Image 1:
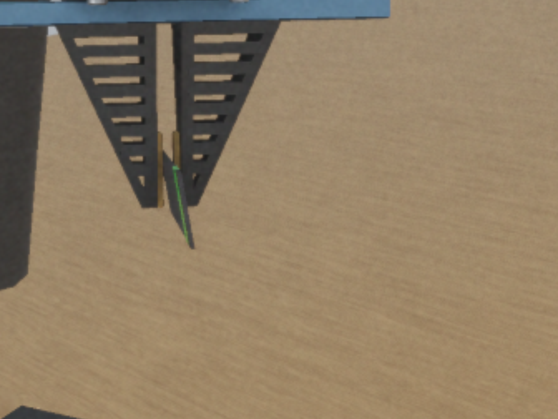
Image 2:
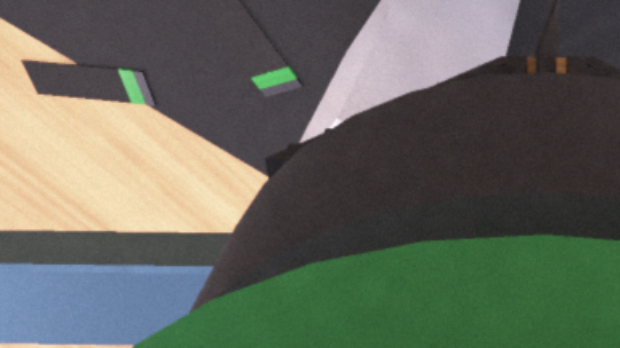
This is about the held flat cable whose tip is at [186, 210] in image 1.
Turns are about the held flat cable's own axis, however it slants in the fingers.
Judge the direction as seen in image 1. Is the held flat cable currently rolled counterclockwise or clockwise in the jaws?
Counterclockwise
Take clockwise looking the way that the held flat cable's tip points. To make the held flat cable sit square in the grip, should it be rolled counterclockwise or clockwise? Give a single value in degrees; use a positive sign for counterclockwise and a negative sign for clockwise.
9
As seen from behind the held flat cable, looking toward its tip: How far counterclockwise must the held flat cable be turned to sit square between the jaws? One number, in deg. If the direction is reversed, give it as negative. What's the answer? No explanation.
9
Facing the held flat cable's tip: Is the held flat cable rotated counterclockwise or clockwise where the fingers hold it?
Counterclockwise
